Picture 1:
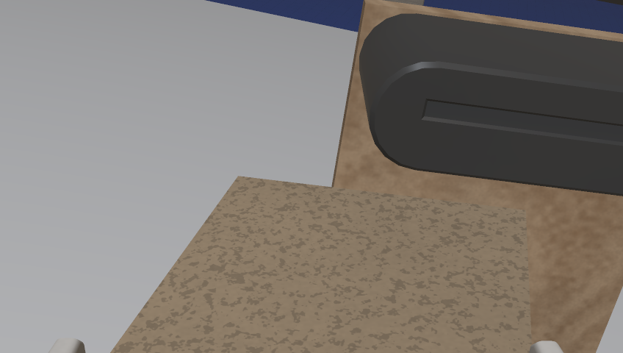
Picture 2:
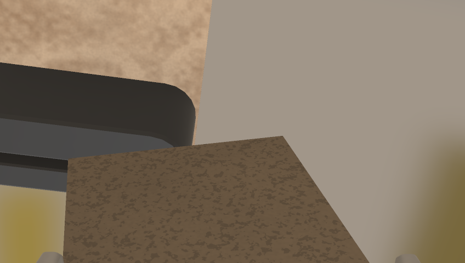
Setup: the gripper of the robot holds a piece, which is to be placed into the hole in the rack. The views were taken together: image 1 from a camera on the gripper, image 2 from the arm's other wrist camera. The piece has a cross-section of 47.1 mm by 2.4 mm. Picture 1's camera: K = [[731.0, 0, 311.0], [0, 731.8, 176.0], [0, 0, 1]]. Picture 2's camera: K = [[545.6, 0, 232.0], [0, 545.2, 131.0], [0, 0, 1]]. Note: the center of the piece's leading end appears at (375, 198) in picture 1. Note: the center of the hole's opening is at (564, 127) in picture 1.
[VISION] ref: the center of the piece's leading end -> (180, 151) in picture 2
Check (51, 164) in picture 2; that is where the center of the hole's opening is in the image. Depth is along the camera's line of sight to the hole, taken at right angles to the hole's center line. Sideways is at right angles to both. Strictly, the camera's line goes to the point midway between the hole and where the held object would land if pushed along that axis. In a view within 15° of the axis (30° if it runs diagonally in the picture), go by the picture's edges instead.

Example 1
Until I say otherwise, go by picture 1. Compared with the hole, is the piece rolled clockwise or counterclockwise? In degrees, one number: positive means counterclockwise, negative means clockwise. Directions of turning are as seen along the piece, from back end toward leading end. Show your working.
Across its leading end, its midline runs from (238, 181) to (524, 216)
Matched to the hole, that would run from (239, 165) to (520, 232)
So it's rolled about 7° counterclockwise
Final answer: 7

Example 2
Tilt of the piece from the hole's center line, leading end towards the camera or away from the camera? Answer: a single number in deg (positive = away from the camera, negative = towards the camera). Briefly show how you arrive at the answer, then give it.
Leading end at (375, 198)
30 mm back along its center line: (339, 308)
If it were straight, that would be at (394, 313)
The difference has a component of 21.2 px towards the camera
At about 6.54 px/mm, that's 21.2 / 6.54 = 3.2 mm
Its back end leans asin(3.2 / 30) = 6° that way, so its leading end points away from the camera
Final answer: 6

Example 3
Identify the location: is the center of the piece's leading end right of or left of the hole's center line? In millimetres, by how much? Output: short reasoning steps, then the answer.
Leading end at (375, 198), hole at (564, 127)
Gap along the axis ≈ 8.8 mm
Pushed straight in, it lands at (371, 173)
Its miss has a component of 194.6 px left
Scale that way ≈ 5.96 px/mm
Offset = 194.6 / 5.96 = 32.7 mm
Final answer: left, 32.7 mm
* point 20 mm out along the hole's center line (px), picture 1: (607, 183)
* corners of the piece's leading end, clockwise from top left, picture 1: (238, 175), (525, 209), (523, 222), (239, 187)
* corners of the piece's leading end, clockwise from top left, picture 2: (68, 158), (282, 135), (281, 144), (69, 167)
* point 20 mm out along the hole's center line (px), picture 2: (23, 213)
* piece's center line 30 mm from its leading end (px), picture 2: (206, 234)
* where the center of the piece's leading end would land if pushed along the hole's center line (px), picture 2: (183, 132)
